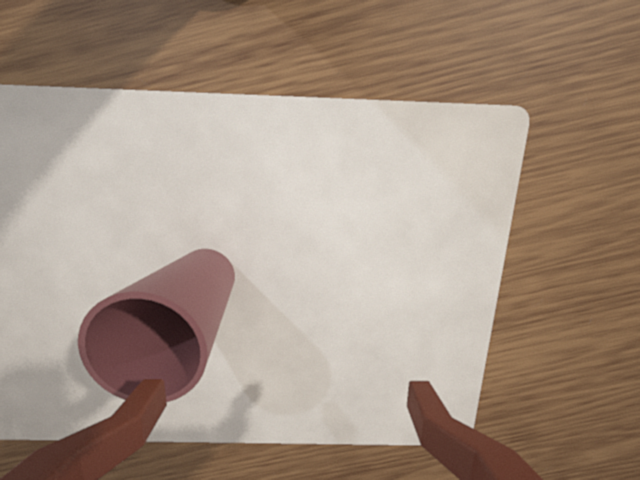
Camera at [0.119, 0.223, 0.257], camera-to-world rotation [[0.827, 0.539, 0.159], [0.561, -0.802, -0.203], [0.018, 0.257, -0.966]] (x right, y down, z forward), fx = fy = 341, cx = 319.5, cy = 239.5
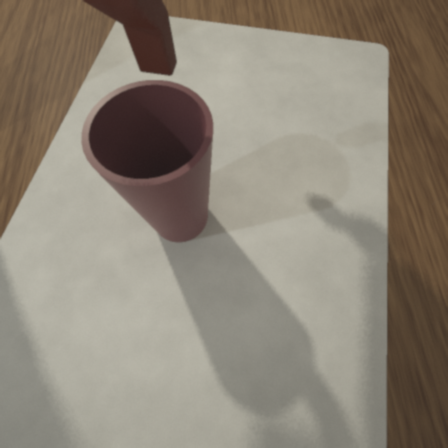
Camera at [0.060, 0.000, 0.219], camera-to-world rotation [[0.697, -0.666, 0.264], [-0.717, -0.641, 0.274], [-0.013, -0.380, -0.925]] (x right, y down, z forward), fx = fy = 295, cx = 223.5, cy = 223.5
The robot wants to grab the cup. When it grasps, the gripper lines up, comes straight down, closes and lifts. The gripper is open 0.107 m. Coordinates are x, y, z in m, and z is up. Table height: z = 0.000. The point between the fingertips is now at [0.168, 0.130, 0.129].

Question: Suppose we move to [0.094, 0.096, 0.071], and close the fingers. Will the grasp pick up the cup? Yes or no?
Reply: Yes

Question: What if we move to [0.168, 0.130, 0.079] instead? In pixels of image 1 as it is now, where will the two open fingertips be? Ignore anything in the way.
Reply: [201, 334] and [385, 336]

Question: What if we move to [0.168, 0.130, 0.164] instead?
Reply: [122, 464] and [434, 464]
